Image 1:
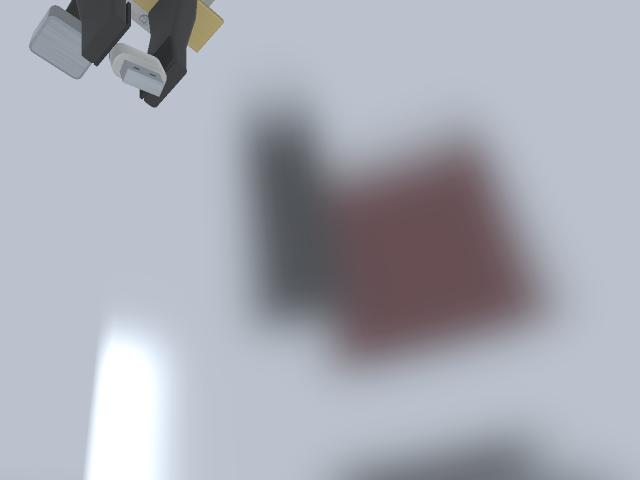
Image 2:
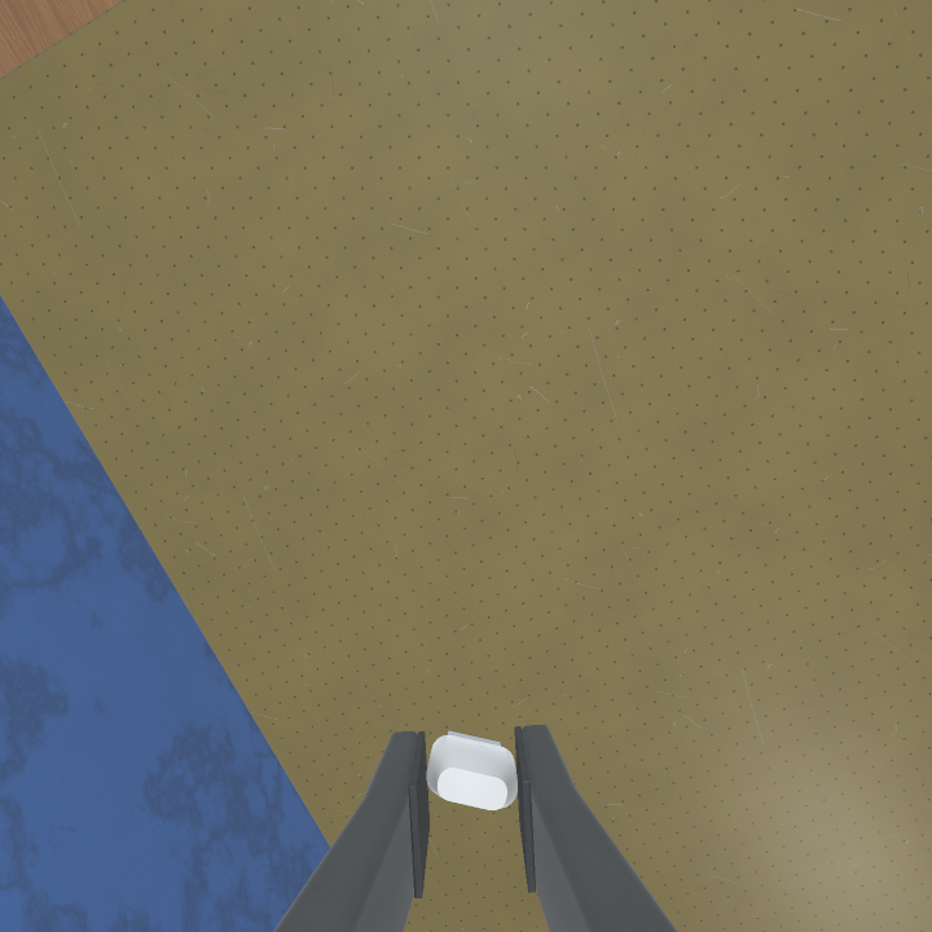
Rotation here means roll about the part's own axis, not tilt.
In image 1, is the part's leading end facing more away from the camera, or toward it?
Toward
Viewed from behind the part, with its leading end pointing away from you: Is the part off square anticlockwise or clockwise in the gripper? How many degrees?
Clockwise, 15°
